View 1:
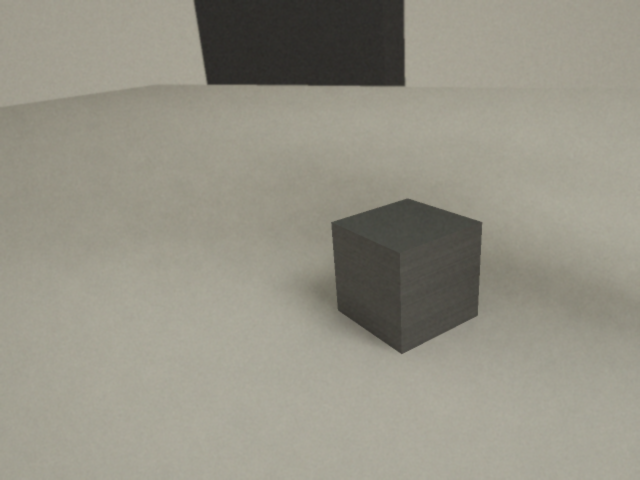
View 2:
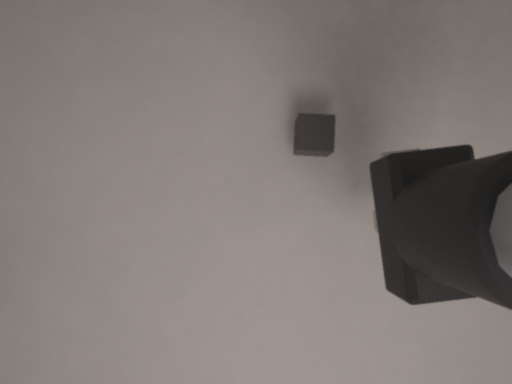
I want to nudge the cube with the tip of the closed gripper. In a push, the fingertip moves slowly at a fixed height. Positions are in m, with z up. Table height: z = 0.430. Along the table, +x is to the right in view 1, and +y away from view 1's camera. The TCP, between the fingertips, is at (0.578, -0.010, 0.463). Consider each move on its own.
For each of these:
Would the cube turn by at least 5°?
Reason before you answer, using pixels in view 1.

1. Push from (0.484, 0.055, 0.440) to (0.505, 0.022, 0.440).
Center of mass: (405, 269)
Path: (339, 236) to (415, 272)
Looking along the push, its line passes 0.006 m left of the center of mass.
Pushing on the left turns it clockwise.
Answer: Yes

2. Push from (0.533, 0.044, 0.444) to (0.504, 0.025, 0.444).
Center of mass: (405, 269)
Path: (489, 225) to (410, 256)
Looking along the push, its line passes 0.005 m right of the center of mass.
Pushing on the right turns it counterclockwise.
Answer: Yes

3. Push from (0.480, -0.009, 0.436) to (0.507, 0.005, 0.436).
Center of mass: (405, 269)
Path: (337, 351) to (433, 313)
Looking along the push, its line passes 0.013 m right of the center of mass.
Pushing on the right turns it counterclockwise.
Answer: Yes
